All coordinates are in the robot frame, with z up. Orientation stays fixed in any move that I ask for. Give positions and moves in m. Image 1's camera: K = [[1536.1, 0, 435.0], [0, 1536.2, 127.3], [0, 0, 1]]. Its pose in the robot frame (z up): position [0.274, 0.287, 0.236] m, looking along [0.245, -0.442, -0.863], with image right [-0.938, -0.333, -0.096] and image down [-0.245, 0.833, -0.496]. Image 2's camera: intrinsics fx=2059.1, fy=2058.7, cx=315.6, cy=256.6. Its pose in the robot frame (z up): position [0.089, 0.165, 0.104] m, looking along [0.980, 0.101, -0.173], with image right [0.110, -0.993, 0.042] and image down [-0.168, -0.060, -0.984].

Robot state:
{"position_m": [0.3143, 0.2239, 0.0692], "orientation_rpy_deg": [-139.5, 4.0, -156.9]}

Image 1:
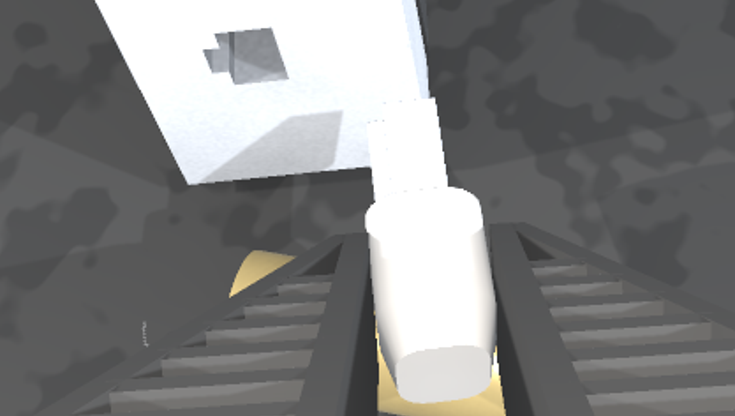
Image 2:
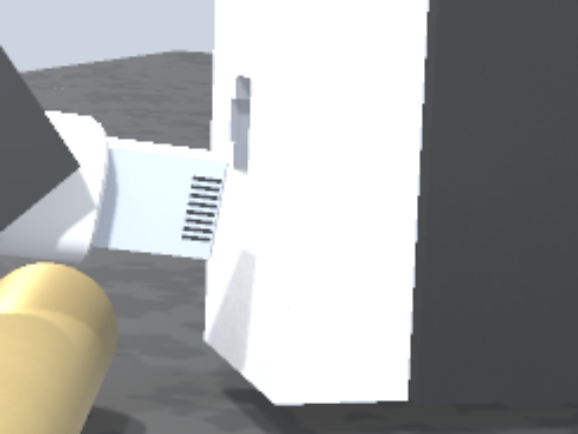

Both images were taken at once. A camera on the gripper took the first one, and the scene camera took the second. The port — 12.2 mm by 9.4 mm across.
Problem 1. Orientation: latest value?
[-139.5, 4.0, -156.9]

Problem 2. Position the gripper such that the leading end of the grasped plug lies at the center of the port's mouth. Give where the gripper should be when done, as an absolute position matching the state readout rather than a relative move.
[0.3350, 0.2236, 0.0765]
